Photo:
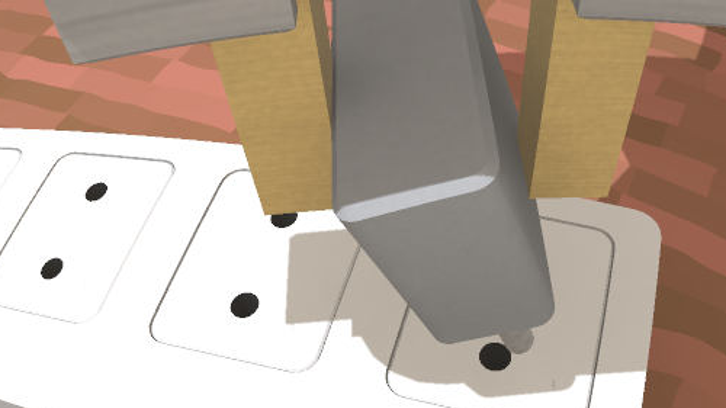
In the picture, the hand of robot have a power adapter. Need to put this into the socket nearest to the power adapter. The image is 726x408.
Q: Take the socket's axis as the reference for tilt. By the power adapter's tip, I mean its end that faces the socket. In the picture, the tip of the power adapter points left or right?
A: right
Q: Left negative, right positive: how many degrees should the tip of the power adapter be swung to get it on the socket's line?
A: -15°
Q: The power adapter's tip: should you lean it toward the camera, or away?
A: toward
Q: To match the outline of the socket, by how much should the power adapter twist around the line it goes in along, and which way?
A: Clockwise, 18°.
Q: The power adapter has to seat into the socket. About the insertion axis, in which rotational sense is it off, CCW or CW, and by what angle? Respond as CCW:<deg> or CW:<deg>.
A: CCW:18
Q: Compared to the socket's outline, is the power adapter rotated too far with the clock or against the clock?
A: against
